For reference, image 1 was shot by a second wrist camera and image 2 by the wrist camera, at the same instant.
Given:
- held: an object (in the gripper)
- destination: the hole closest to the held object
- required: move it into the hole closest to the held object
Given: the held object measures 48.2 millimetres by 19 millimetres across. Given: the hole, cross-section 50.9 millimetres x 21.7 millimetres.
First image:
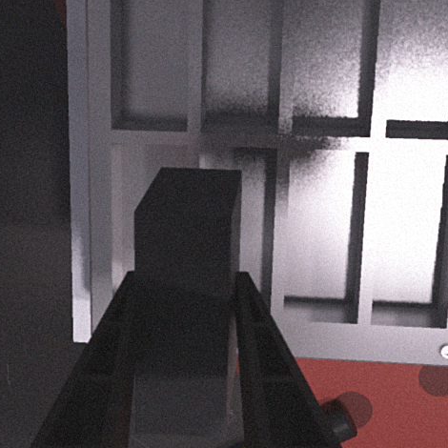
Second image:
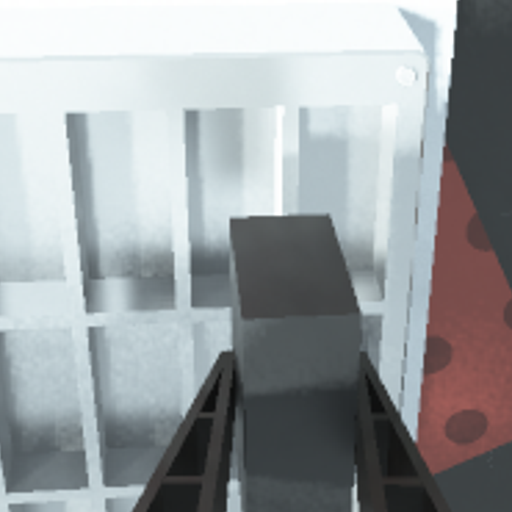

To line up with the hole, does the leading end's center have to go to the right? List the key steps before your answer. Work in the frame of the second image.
Leading end at (279, 325), hole at (235, 213)
Gap along the axis ≈ 42.6 mm
Pushed straight in, it lands at (262, 226)
Its miss has a component of 25.0 px to the right
Scale that way ≈ 4.33 px/mm
Offset = 25.0 / 4.33 = 5.8 mm
Answer: no

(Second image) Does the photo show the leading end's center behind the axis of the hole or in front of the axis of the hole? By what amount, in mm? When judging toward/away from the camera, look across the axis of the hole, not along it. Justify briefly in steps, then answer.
The second image: leading end at (279, 325), hole at (235, 213)
The first image: leading end at (200, 265), hole at (236, 234)
Let g be the gap along the axis, d the offset away from the second image's camera, and s the offset to the right in the second image
s ≈ 5.8 mm
In the second image it looks 23.1 mm out along the axis: 0.45 g + 0.89 d - 0.02 s = 23.1
In the first image it looks 9.2 mm out along the axis: 0.27 g - 0.92 d + 0.28 s = 9.2
Solving: g = 42.9 mm, d = 4.4 mm
Answer: behind, 4.4 mm

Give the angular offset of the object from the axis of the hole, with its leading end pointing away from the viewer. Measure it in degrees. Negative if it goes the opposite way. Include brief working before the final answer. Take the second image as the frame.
If it were straight, the object would be seen about 33° from end-on
It's seen about 31° from end-on
Its back end leans 33 - 31 = 2° toward the viewer, so its leading end points away from the viewer
Answer: 2

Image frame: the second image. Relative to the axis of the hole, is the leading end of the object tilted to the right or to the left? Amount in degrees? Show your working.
Leading end at (279, 325)
30 mm back along its center line: (295, 413)
If it were straight, that would be at (294, 417)
The difference has a component of 1.0 px to the right
At about 5.72 px/mm, that's 1.0 / 5.72 = 0.2 mm
Its back end leans asin(0.2 / 30) = 0° that way
Answer: 0°

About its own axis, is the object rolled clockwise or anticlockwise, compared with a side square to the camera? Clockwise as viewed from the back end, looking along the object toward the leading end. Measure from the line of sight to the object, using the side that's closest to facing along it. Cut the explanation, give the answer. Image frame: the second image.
clockwise
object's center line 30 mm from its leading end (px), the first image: (186, 313)
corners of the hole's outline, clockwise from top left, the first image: (200, 145), (277, 148), (270, 319), (196, 315)
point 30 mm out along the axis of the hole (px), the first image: (229, 266)
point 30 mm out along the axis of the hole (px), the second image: (243, 278)
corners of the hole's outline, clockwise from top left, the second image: (183, 109), (283, 107), (281, 305), (191, 309)
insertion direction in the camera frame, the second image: [-0.11, -0.52, 0.85]
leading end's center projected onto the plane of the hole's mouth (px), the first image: (214, 220)
